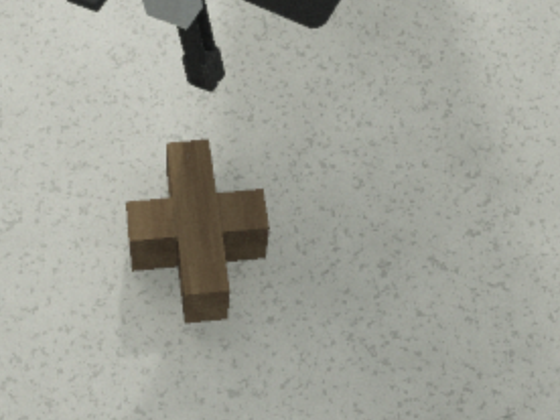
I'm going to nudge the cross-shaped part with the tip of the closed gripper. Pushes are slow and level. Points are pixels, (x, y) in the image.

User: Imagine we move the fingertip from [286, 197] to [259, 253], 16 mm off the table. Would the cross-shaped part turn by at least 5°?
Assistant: Yes
